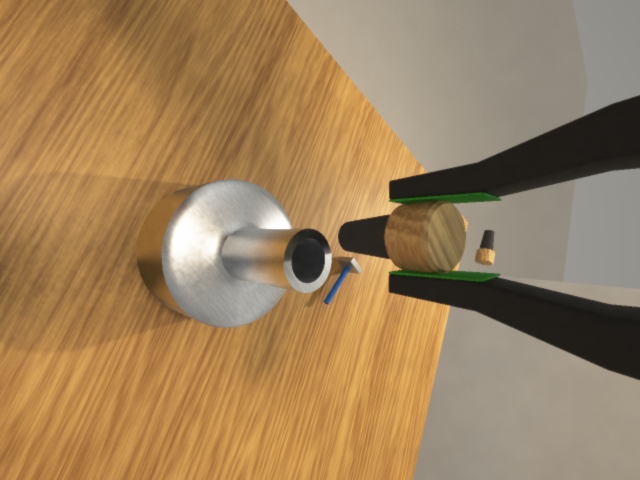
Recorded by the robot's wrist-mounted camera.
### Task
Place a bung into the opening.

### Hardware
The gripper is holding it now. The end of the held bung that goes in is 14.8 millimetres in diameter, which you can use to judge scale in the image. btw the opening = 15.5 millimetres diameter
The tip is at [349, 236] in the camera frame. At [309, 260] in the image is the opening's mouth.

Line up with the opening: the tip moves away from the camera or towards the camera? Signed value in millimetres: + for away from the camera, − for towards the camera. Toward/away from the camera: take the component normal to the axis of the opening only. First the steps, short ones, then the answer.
Tip at [349, 236], opening at [309, 260]
Gap along the axis ≈ 2.1 mm
Pushed straight in, it lands at [345, 236]
Its miss has a component of 34.8 px away from the camera
Scale that way ≈ 1.94 px/mm
Offset = 34.8 / 1.94 = 17.9 mm
=> -17.9

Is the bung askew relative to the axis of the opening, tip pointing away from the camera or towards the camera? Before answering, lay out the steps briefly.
If it were straight, the bung would be seen about 49° from end-on
It's seen about 42° from end-on
Its rear end leans 49 - 42 = 7° towards the camera, so its tip points away from the camera
=> Away

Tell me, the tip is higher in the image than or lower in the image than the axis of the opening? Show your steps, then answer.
Tip at [349, 236], opening at [309, 260]
Gap along the axis ≈ 2.1 mm
Pushed straight in, it lands at [345, 236]
Its miss has a component of 26.1 px up in the image
Scale that way ≈ 2.75 px/mm
Offset = 26.1 / 2.75 = 9.5 mm
=> Higher
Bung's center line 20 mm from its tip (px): [390, 236]
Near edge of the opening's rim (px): [291, 260]
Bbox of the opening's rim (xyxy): [291, 238, 325, 283]
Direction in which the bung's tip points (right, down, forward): [-0.61, -0.01, 0.80]
